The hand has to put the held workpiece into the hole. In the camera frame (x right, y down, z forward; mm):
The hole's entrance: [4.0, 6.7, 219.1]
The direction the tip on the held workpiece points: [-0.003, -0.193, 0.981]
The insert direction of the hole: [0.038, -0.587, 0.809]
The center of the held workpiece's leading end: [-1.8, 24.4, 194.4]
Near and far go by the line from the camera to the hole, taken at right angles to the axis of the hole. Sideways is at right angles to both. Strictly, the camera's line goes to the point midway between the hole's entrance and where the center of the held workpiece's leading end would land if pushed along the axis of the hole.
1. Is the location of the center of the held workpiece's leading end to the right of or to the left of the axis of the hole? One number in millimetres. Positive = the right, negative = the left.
-4.6
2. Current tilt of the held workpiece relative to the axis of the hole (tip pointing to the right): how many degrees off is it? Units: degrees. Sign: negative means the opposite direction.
-1
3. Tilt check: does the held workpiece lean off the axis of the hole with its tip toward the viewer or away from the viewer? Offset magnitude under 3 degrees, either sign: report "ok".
Away
